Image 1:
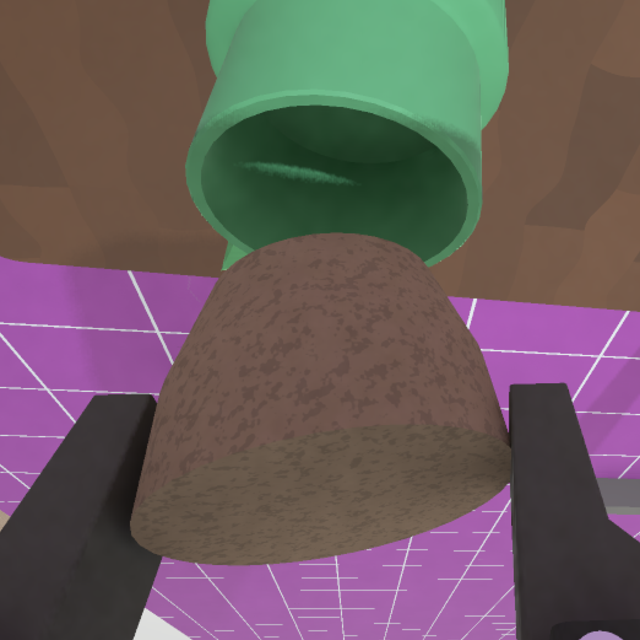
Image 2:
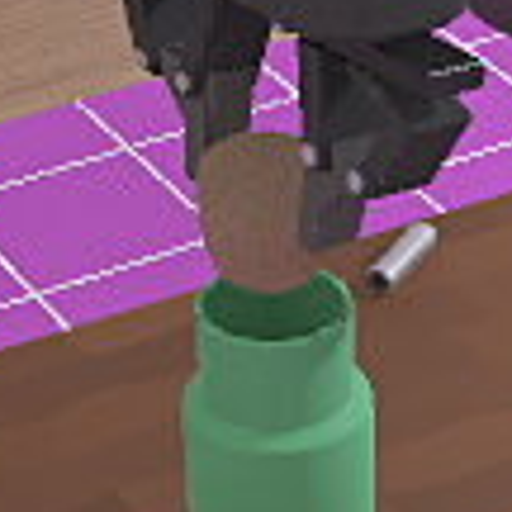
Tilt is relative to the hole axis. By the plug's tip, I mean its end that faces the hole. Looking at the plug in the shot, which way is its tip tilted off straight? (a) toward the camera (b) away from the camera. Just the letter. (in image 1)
b
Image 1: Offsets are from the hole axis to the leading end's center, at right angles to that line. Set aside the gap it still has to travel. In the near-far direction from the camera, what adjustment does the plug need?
Move it nearer the camera.
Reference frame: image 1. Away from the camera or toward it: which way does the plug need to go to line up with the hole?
toward
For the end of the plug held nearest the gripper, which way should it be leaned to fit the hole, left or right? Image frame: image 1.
left
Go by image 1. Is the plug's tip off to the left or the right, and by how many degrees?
The left, 10°
